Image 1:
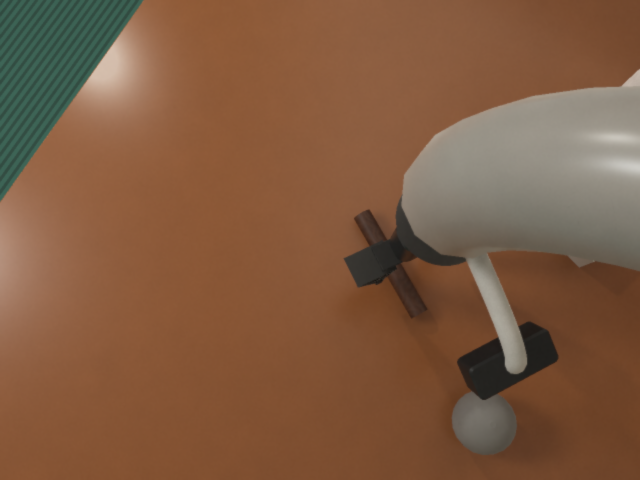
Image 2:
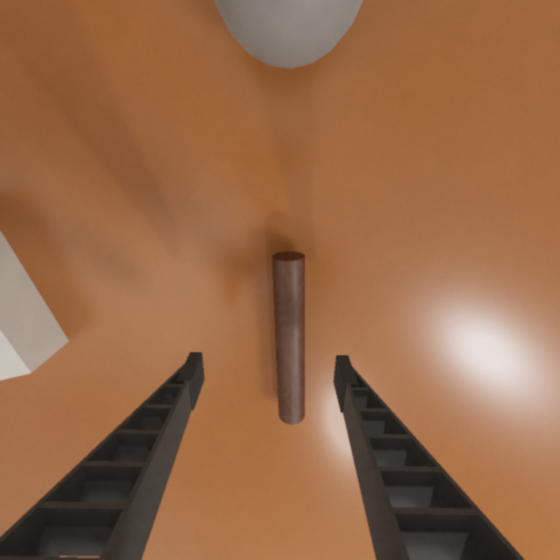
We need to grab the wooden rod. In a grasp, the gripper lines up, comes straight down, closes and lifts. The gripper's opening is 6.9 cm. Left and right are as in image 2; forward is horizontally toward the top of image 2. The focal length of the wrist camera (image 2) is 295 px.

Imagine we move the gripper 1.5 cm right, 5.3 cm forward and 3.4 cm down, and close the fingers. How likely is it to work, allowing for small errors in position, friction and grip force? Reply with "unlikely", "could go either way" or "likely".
likely

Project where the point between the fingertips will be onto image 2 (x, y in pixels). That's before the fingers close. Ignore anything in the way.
[296, 252]

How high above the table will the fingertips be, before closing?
1.0 cm

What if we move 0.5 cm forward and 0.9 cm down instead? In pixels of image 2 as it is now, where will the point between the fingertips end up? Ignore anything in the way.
[269, 350]

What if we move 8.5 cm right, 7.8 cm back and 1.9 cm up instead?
[420, 502]

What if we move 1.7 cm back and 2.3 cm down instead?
[270, 365]

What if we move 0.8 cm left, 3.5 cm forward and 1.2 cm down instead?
[253, 296]

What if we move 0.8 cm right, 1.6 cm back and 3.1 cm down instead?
[284, 356]

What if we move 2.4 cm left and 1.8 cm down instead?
[229, 347]

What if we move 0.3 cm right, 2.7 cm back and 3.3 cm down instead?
[275, 369]
